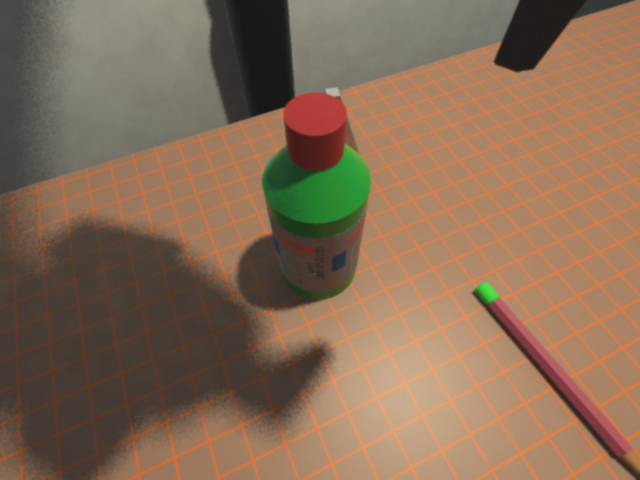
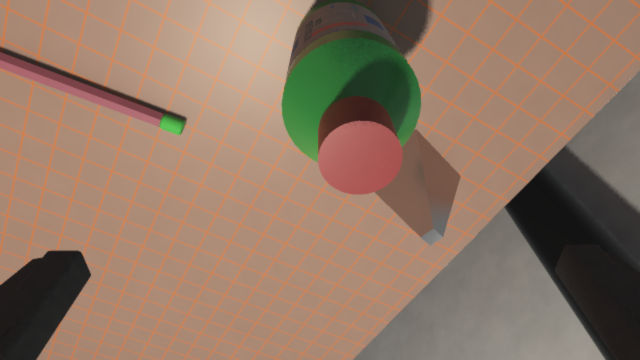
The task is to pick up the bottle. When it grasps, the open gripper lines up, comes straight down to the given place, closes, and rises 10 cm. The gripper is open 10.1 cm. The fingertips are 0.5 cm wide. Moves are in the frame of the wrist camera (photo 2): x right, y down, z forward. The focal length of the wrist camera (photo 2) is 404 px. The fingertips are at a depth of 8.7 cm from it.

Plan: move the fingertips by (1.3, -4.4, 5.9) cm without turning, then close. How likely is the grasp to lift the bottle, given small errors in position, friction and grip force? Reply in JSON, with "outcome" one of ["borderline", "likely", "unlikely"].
{"outcome": "borderline"}

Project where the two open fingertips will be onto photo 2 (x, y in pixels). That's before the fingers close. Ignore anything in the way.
(217, 107) and (496, 103)
